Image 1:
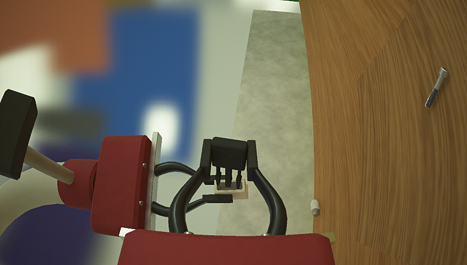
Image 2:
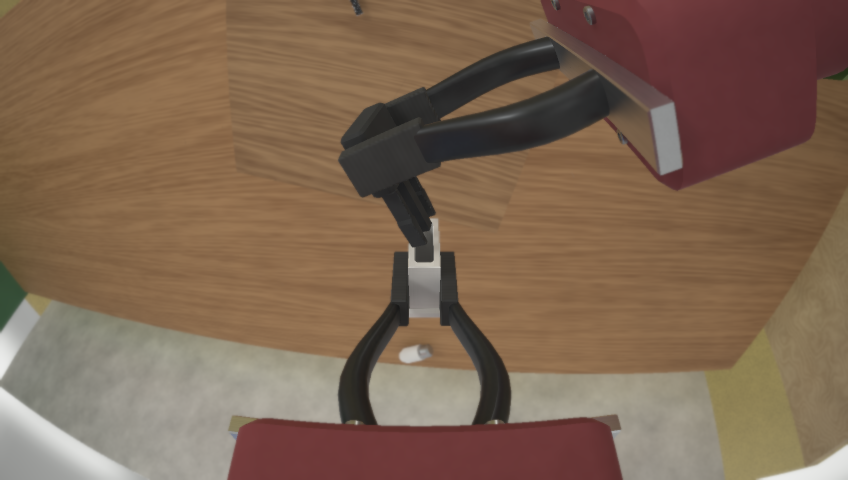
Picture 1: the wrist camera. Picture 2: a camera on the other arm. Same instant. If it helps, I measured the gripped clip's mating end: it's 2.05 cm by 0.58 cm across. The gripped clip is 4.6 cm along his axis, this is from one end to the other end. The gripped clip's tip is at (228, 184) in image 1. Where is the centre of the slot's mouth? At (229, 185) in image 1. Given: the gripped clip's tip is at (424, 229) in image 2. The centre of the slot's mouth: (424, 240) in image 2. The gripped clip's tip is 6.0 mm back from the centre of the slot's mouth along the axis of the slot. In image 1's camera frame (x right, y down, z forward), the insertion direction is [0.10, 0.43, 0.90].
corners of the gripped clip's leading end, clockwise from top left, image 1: (218, 179), (240, 183), (239, 189), (216, 185)
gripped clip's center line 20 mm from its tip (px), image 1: (228, 168)
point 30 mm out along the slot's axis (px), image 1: (224, 177)
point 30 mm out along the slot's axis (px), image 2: (424, 174)
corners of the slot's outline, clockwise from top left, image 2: (415, 221), (433, 221), (434, 262), (414, 262)
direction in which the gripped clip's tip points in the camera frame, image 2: [0.42, 0.73, 0.54]
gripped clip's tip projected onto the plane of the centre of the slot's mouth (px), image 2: (424, 241)
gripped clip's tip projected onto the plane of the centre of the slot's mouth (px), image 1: (229, 186)
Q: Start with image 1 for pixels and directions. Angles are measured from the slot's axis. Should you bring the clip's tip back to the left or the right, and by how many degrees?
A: The right, 6.9°
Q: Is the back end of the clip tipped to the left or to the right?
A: right
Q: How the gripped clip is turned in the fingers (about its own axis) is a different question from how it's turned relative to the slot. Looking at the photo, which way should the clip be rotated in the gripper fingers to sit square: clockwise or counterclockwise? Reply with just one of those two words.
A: counterclockwise
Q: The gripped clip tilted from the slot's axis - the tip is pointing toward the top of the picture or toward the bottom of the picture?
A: down
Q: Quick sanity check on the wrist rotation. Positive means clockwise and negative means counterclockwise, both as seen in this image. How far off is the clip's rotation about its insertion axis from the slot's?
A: 11.1°
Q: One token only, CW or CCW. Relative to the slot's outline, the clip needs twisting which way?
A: CCW
